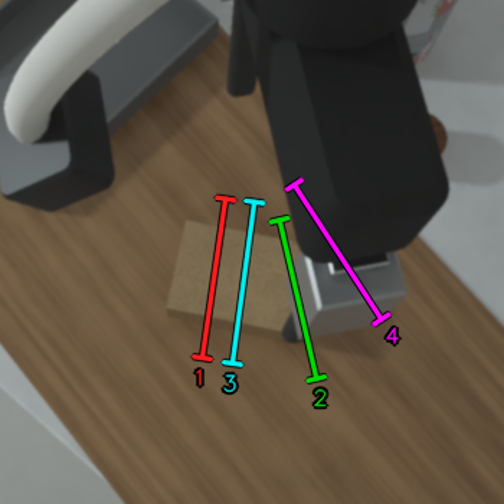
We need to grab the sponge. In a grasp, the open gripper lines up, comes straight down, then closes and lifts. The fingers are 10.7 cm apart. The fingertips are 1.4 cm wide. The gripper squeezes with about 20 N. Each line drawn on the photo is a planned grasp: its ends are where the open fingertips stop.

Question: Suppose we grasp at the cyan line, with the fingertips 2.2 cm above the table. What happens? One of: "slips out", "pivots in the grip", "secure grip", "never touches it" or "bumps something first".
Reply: secure grip
